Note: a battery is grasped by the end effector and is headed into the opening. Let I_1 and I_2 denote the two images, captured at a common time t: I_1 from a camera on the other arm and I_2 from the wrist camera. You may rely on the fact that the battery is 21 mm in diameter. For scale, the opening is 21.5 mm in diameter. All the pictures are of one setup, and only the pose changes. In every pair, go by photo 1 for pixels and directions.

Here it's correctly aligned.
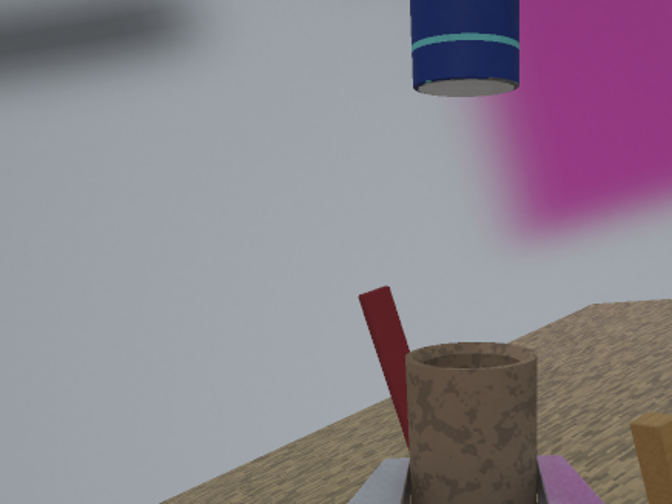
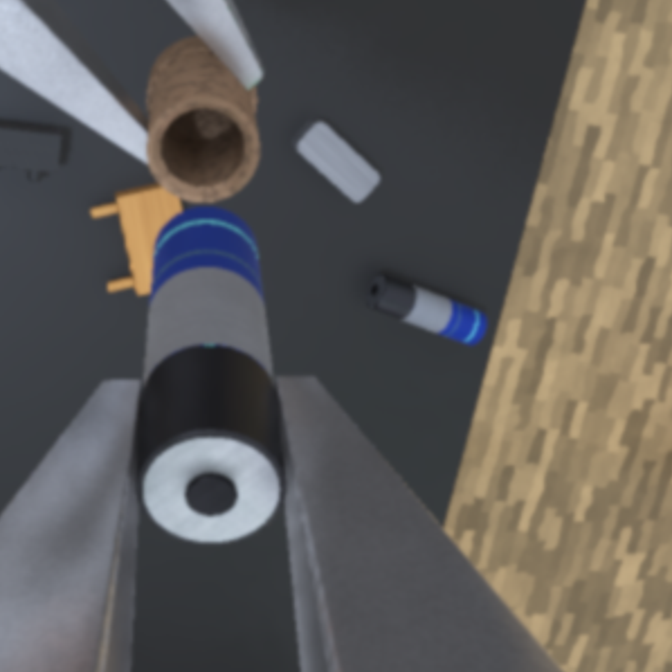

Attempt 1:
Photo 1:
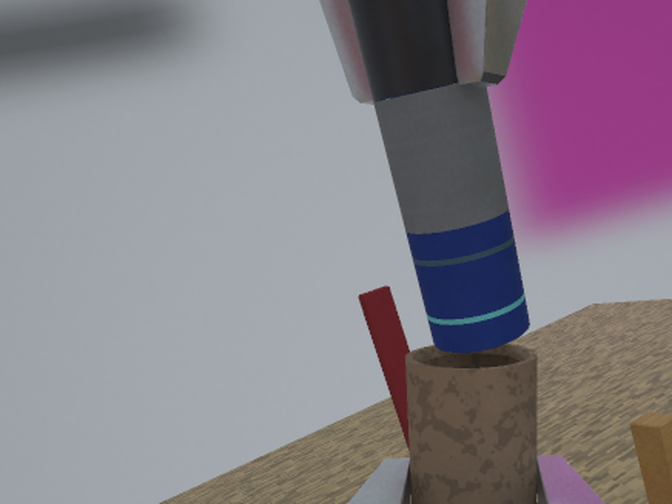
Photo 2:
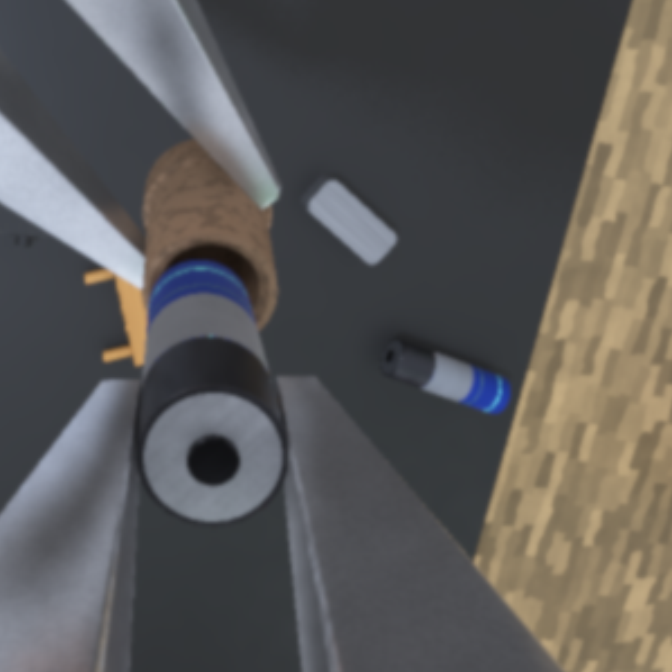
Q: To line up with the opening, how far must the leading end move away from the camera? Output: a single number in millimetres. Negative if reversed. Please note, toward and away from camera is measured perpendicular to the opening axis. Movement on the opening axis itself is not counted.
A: 0.8

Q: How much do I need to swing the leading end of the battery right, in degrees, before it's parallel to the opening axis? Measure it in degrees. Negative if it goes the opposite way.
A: -10.7

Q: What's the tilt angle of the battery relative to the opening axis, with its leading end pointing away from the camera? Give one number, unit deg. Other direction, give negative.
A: 10.3
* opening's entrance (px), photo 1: (471, 354)
